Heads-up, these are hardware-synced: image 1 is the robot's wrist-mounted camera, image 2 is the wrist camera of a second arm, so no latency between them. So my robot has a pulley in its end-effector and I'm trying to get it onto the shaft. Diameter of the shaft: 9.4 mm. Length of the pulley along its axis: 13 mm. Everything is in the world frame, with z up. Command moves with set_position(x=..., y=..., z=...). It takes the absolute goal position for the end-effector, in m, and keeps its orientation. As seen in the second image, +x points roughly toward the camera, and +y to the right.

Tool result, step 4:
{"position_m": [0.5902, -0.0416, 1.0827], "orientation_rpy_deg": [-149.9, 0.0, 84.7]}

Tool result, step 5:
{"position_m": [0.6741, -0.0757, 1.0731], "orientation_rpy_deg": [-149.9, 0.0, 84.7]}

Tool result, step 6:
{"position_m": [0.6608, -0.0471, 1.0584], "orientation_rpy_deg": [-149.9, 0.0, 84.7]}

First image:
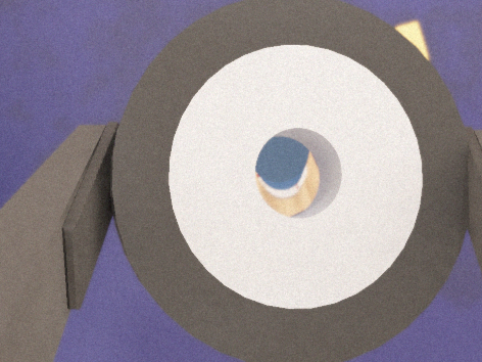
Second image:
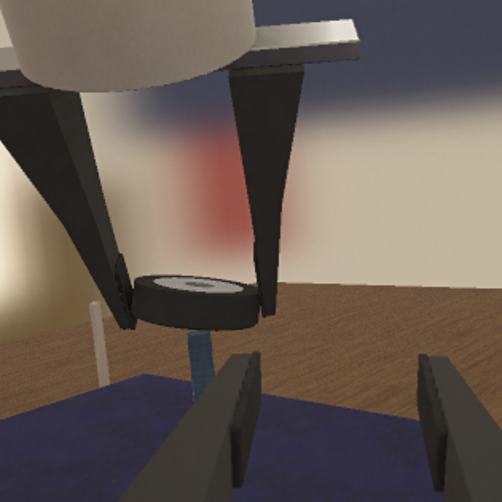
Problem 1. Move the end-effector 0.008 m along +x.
set_position(x=0.6688, y=-0.0471, z=1.0584)
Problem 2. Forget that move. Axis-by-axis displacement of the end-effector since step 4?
[0.0706, -0.0055, -0.0243]
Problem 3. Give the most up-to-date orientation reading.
[-149.9, 0.0, 84.7]
